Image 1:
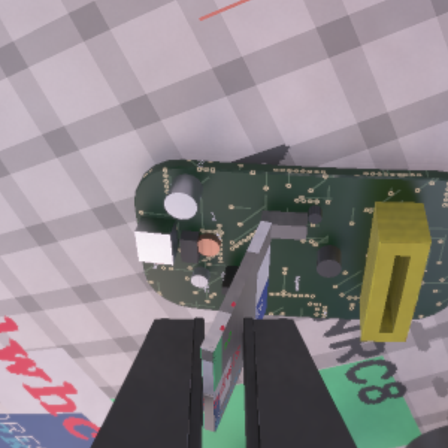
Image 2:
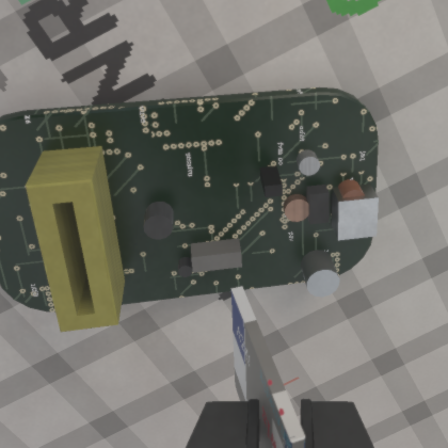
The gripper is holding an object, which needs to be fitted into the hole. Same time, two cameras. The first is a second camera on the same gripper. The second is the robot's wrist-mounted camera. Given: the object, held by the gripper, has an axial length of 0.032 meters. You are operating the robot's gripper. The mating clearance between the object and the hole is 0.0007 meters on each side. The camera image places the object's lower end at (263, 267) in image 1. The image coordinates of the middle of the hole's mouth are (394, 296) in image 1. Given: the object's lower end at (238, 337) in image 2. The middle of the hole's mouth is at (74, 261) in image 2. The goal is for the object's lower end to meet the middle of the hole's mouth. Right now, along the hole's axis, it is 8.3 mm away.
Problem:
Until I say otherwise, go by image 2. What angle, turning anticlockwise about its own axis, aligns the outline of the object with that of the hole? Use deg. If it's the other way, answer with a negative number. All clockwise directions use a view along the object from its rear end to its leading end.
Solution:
2

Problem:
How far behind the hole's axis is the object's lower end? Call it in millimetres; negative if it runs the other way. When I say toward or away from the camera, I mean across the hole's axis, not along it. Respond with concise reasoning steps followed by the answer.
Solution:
Image 2: leading end at (238, 337), hole at (74, 261)
Image 1: leading end at (263, 267), hole at (394, 296)
Let g be the gap along the axis, d the offset away from image 2's camera, and s the offset to the right in image 2
s ≈ 30.8 mm
In image 2 it looks 8.0 mm out along the axis: 0.61 g + 0.77 d - 0.17 s = 8.0
In image 1 it looks -8.5 mm out along the axis: 0.73 g - 0.64 d - 0.25 s = -8.5
Solving: g = 8.2 mm, d = 10.7 mm
=> 10.7

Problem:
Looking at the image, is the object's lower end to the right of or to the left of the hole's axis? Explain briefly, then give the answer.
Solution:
Leading end at (238, 337), hole at (74, 261)
Gap along the axis ≈ 8.3 mm
Pushed straight in, it lands at (234, 307)
Its miss has a component of 162.3 px to the right
Scale that way ≈ 5.28 px/mm
Offset = 162.3 / 5.28 = 30.7 mm
=> Right

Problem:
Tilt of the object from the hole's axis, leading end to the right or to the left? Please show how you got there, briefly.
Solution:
Leading end at (238, 337)
20 mm back along its center line: (270, 426)
If it were straight, that would be at (249, 430)
The difference has a component of 21.7 px to the right
At about 6.24 px/mm, that's 21.7 / 6.24 = 3.5 mm
Its rear end leans asin(3.5 / 20) = 10° that way, so its leading end points to the left
=> Left
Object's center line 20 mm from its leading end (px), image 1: (232, 341)
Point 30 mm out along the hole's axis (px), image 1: (403, 407)
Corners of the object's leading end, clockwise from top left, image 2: (230, 288), (242, 285), (245, 382), (234, 384)
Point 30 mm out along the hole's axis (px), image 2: (37, 395)
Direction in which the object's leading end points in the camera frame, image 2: [-0.32, -0.39, 0.86]
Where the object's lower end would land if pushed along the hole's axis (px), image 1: (267, 240)

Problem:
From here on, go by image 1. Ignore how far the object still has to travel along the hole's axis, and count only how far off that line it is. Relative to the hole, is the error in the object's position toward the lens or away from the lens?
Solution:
Toward the lens

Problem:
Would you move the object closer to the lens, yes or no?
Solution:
No
